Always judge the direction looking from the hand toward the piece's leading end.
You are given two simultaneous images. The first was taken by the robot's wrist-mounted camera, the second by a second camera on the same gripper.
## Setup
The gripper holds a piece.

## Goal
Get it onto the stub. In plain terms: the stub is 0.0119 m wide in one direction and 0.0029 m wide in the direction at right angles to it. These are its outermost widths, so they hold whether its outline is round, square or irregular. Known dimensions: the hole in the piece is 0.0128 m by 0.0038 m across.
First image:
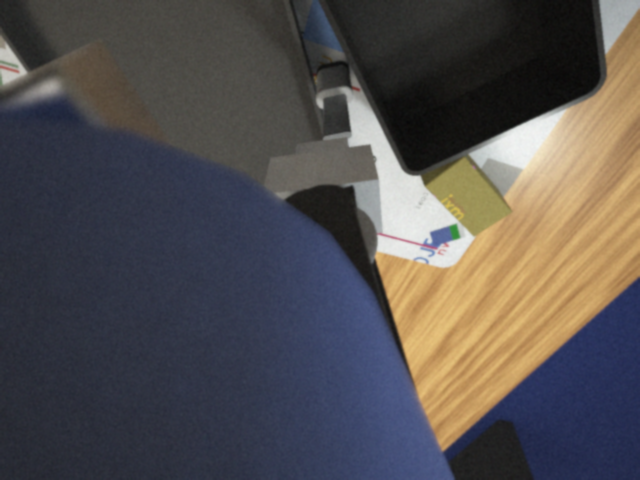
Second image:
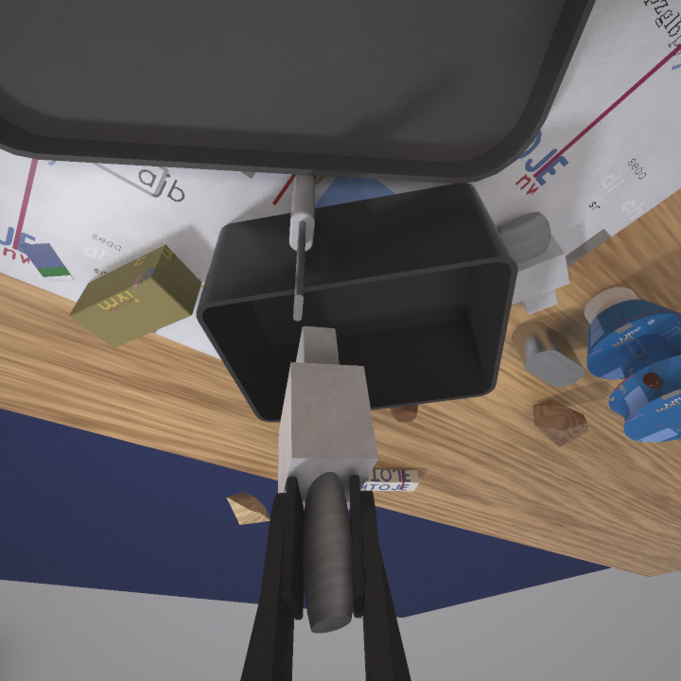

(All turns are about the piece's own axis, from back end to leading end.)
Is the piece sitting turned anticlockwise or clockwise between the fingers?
clockwise
